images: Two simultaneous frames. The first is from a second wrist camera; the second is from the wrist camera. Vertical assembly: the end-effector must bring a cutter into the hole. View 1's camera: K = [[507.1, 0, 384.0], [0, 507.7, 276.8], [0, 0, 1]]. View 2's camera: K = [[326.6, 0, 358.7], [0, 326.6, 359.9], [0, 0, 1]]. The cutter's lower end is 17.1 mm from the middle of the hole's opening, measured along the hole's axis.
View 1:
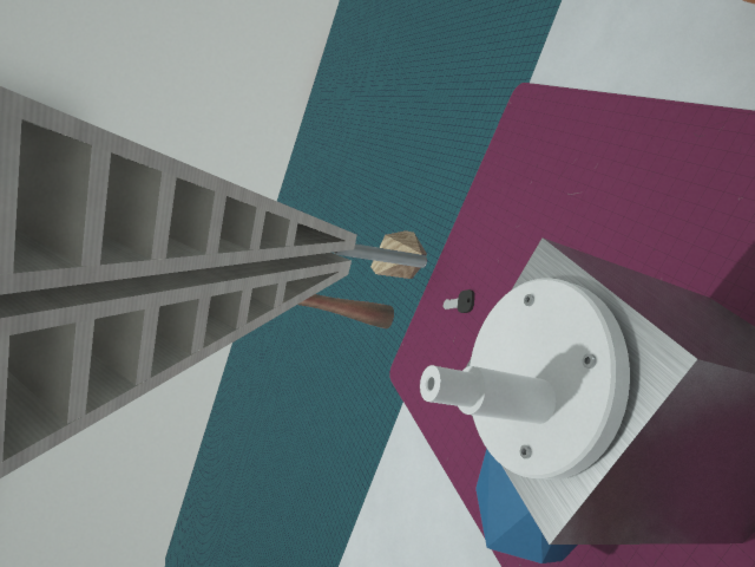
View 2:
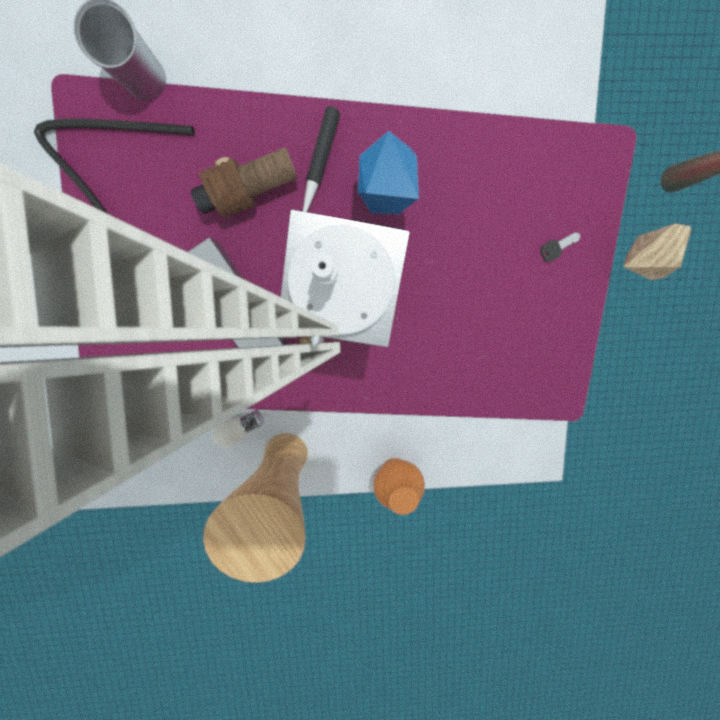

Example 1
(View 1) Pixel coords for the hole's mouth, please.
(429, 383)
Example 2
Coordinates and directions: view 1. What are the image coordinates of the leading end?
(424, 261)
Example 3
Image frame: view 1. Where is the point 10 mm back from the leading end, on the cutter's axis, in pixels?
(388, 256)
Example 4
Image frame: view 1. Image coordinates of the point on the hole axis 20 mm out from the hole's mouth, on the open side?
(368, 373)
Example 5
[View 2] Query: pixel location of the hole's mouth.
(322, 265)
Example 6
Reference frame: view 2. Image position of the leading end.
(319, 339)
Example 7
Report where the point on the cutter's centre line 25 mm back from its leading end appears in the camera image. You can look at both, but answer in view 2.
(318, 339)
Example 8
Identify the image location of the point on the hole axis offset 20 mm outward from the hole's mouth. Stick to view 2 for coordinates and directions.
(319, 260)
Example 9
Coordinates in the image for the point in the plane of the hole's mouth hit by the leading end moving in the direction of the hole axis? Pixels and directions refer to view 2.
(322, 335)
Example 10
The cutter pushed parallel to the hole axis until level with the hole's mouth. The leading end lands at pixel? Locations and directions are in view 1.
(477, 276)
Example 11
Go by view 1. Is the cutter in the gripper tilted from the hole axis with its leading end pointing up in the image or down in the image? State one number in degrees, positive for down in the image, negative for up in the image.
-6
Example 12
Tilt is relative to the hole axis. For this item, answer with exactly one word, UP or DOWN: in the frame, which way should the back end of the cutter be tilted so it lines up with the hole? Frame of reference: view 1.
UP
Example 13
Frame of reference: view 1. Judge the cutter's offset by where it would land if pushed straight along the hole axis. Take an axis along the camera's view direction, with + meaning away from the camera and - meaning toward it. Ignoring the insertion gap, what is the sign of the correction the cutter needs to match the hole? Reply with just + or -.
+
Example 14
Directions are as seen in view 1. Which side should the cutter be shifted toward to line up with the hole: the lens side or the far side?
the far side
